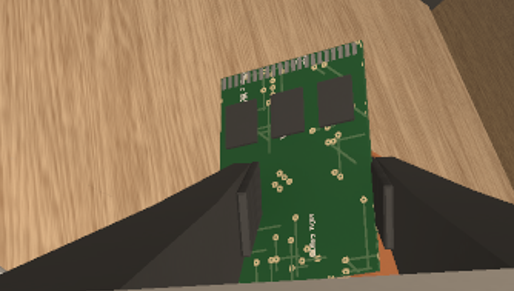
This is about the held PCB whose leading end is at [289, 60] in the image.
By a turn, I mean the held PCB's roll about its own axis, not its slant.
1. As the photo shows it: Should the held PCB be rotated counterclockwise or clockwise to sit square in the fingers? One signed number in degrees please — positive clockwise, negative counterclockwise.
24
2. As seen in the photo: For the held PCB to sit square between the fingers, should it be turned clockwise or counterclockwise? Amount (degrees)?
24° clockwise
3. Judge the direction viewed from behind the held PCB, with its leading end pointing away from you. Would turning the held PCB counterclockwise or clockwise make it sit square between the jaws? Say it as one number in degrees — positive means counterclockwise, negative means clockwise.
-24
